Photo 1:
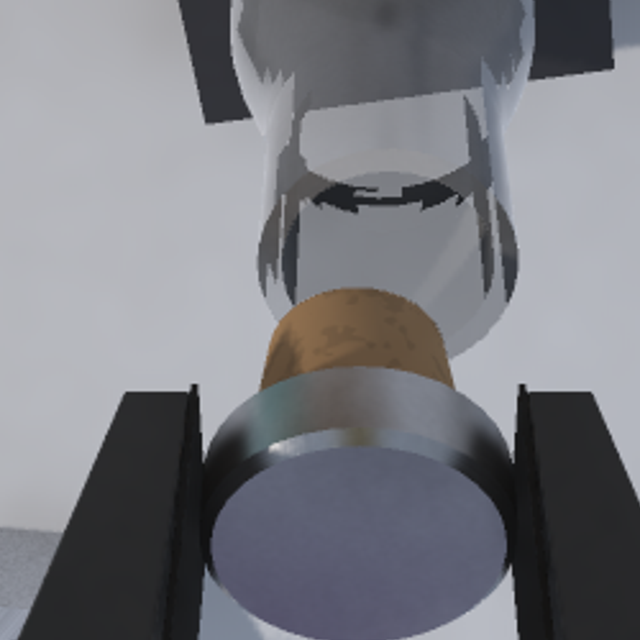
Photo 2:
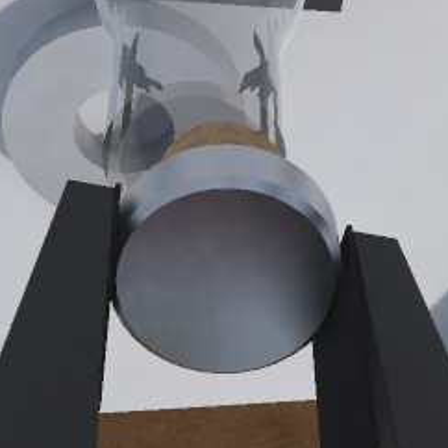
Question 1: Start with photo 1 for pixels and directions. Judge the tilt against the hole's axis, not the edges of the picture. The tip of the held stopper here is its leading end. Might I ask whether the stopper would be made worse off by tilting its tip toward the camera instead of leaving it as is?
Yes
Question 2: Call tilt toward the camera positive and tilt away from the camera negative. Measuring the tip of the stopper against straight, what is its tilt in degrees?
+8°
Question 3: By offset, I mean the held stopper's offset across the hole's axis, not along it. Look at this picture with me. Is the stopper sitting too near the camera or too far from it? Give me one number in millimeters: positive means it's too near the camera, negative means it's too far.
-3.9 mm
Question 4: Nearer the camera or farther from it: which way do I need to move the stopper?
Nearer the camera.
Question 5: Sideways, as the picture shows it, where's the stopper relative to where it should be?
Too far left
